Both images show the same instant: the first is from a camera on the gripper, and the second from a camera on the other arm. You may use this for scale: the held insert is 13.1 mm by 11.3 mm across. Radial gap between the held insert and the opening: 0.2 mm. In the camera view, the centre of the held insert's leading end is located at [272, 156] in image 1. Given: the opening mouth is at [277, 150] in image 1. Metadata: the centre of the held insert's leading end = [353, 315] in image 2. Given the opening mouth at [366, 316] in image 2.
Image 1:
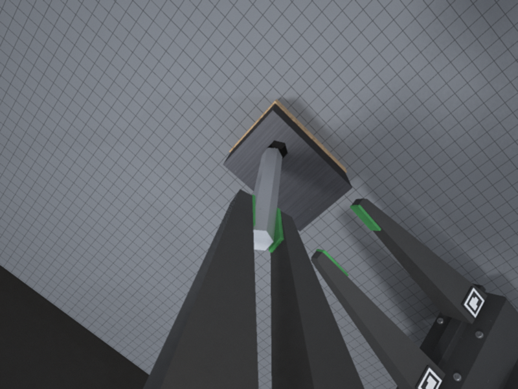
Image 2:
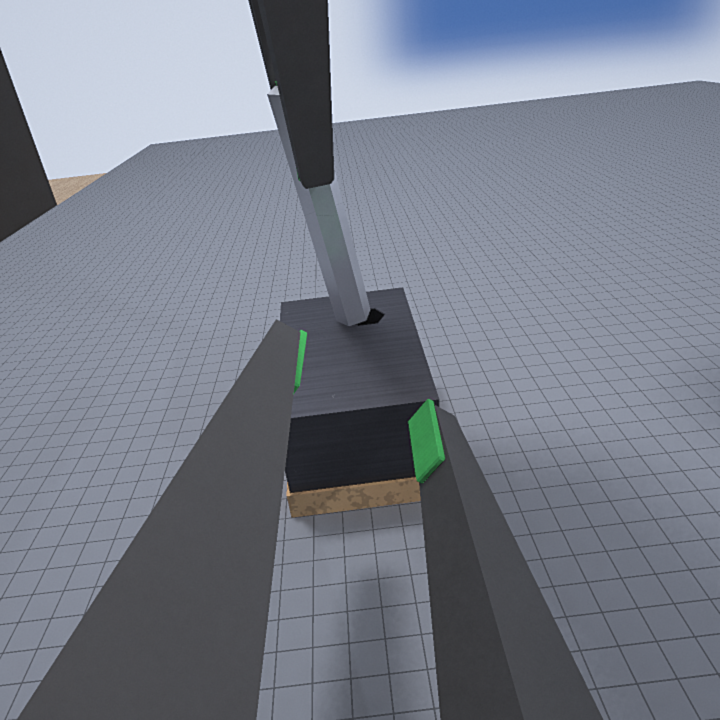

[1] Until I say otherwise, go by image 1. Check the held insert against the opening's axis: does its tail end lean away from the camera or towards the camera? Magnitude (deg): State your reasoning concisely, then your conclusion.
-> Tip at [272, 156]
50 mm back along its center line: [264, 200]
If it were straight, that would be at [266, 186]
The difference has a component of 14.8 px away from the camera
At about 1.81 px/mm, that's 14.8 / 1.81 = 8.2 mm
Its tail end leans asin(8.2 / 50) = 9° that way, so its tip points towards the camera
So: 9° away
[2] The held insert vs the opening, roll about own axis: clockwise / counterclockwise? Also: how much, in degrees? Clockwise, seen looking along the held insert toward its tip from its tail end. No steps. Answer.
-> 10° counterclockwise
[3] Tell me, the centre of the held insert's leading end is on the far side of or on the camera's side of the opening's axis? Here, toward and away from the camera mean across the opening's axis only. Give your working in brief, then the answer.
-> Image 1: tip at [272, 156], opening at [277, 150]
Image 2: tip at [353, 315], opening at [366, 316]
Let g be the gap along the axis, d the offset away from image 1's camera, and s the offset to the right in image 1
s ≈ -2.8 mm
In image 1 it looks 3.9 mm out along the axis: 0.29 g + 0.96 d + 0.02 s = 3.9
In image 2 it looks 0.9 mm out along the axis: 0.87 g - 0.3 d - 0.39 s = 0.9
Solving: g = 1.1 mm, d = 3.8 mm
So: far side
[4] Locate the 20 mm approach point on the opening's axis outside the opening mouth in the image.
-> [276, 160]
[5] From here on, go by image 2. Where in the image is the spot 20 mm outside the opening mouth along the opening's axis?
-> [361, 266]
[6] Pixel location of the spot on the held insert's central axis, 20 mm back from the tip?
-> [340, 268]
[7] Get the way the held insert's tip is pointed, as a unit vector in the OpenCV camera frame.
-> [0.22, 0.75, 0.63]
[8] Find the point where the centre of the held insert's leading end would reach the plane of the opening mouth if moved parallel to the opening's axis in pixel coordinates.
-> [353, 317]
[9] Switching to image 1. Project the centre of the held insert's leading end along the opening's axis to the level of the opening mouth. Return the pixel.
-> [272, 155]
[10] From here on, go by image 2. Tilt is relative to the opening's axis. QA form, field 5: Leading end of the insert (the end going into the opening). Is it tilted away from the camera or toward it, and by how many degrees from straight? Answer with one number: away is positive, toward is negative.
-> 6°
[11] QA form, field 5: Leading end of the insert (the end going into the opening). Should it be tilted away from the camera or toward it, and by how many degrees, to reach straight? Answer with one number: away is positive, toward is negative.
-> -6°
